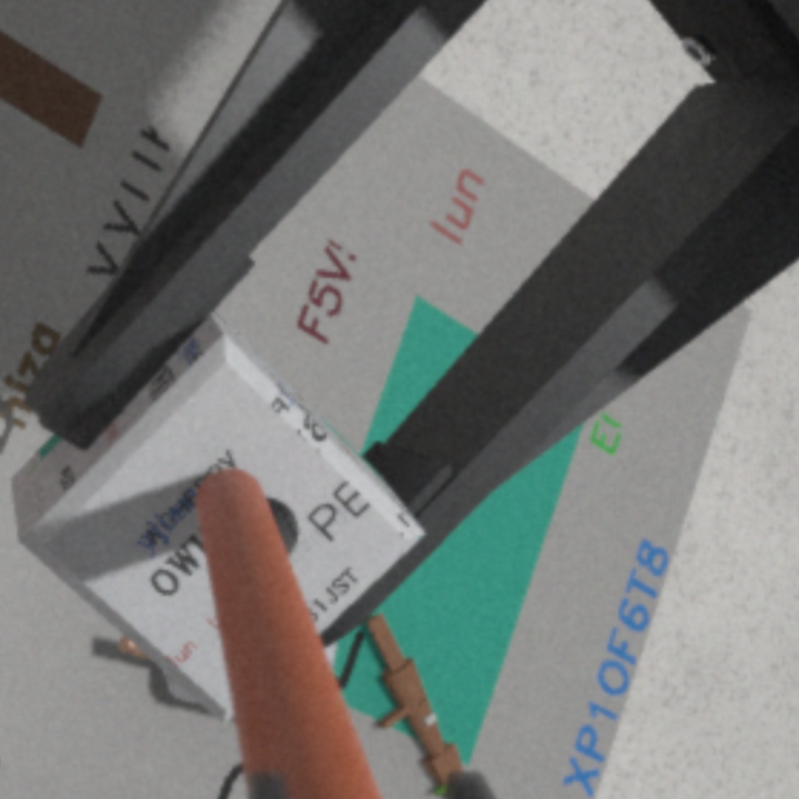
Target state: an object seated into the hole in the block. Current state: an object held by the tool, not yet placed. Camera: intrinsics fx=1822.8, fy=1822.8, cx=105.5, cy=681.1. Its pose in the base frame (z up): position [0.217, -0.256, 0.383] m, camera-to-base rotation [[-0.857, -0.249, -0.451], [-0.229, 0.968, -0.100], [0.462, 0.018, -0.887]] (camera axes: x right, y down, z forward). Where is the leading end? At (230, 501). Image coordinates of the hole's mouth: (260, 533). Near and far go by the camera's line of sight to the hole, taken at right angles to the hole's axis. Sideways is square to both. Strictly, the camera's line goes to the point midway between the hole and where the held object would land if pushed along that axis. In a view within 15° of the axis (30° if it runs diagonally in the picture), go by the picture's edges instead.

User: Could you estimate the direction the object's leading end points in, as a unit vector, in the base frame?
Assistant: [-0.38, -0.37, -0.85]

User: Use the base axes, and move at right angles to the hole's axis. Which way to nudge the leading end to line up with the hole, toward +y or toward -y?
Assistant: +y

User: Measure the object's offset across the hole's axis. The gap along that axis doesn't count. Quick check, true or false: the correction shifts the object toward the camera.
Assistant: False

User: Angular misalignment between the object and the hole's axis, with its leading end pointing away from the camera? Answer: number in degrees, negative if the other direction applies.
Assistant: 9

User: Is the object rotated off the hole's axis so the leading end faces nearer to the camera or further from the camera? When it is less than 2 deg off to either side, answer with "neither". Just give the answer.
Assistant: Further

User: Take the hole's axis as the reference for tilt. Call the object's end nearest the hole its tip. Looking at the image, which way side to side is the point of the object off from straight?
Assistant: Right

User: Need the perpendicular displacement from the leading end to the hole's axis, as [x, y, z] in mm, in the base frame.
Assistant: [-5.4, 2.9, 0.0]

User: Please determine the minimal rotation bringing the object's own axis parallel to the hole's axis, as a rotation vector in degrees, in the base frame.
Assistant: [-4, -7, 5]
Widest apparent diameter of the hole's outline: 77 px
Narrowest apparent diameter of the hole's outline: 72 px
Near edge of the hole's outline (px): (244, 501)
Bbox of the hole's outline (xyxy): [222, 496, 298, 569]
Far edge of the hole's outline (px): (276, 565)
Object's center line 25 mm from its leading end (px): (243, 548)
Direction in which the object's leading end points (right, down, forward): [0.01, -0.28, 0.96]
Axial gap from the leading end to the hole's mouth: 2.4 mm
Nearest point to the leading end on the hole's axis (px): (264, 540)
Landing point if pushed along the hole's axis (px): (227, 495)
